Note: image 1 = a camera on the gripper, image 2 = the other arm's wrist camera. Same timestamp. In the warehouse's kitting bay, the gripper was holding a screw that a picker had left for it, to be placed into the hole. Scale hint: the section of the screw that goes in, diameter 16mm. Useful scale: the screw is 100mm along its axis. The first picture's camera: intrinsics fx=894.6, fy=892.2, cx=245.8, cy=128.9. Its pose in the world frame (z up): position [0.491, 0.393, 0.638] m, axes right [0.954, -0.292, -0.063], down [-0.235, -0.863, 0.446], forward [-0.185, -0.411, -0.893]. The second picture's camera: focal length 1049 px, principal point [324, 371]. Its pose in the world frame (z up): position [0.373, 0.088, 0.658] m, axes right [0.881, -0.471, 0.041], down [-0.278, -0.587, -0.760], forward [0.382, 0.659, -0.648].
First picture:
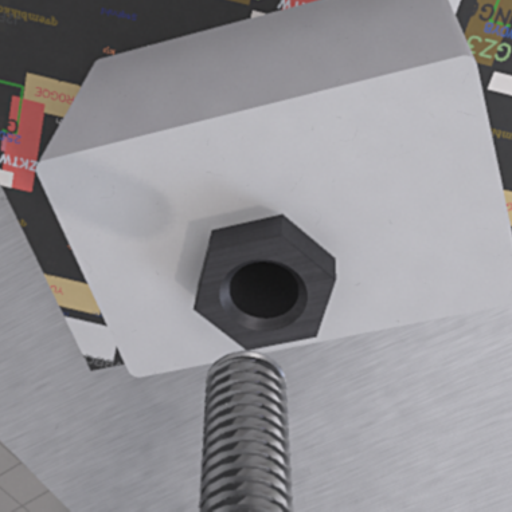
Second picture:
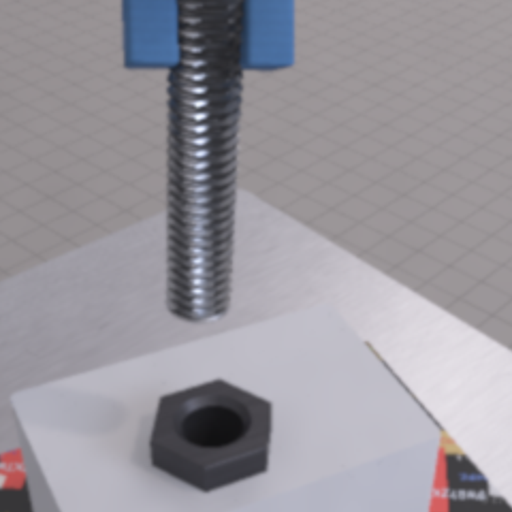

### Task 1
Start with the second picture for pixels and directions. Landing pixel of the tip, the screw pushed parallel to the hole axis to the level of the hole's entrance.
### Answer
[202, 408]
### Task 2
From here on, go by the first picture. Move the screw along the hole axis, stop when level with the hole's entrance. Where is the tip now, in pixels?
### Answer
[255, 277]
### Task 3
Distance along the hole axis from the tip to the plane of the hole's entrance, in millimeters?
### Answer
33.7 mm
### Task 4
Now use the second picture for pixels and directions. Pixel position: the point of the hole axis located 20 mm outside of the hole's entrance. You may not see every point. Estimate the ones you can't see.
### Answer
[210, 361]
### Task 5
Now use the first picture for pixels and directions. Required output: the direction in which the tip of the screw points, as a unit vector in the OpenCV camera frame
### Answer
[0.00, -0.45, 0.89]
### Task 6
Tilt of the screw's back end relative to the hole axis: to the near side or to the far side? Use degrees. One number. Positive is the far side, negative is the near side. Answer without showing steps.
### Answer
0
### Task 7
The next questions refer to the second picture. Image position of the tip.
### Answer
[198, 305]
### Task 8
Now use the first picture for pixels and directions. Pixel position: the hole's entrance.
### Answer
[263, 295]
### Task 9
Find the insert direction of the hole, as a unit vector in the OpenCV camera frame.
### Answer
[0.06, -0.45, 0.89]
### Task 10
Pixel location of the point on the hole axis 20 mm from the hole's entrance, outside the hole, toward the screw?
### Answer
[259, 353]
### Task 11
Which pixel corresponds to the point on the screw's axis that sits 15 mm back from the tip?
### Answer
[246, 437]
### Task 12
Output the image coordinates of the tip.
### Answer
[246, 379]
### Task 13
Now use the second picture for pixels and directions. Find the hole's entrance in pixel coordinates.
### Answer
[212, 420]
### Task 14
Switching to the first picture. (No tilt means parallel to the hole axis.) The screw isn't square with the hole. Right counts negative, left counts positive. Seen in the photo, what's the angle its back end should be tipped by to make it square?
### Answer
4°
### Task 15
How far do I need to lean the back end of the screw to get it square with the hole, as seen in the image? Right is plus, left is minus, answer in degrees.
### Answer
-4°
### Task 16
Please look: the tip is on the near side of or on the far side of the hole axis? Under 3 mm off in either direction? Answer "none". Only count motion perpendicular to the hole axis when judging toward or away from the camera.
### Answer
Near side
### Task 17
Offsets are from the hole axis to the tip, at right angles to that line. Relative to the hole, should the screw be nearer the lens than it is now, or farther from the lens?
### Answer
Farther
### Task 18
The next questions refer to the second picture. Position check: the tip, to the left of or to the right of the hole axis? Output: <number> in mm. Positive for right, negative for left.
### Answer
-2.3
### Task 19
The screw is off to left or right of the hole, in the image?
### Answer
Left
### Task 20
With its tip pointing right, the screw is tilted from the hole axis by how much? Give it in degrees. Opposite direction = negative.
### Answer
-4
